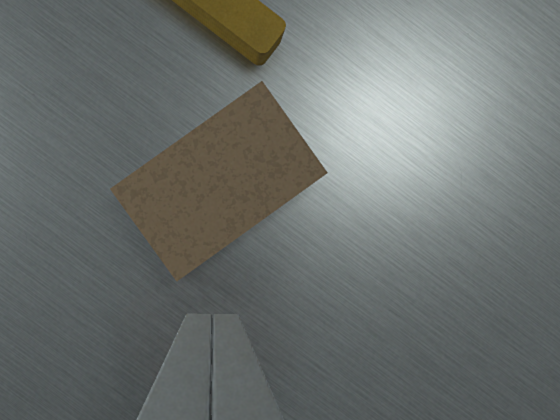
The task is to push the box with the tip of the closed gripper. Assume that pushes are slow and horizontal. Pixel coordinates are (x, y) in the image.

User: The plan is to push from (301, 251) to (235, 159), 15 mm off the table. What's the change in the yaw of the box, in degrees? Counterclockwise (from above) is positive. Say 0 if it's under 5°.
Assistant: 30

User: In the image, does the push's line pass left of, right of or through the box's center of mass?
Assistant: Right of it

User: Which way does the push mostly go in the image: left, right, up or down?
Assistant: up
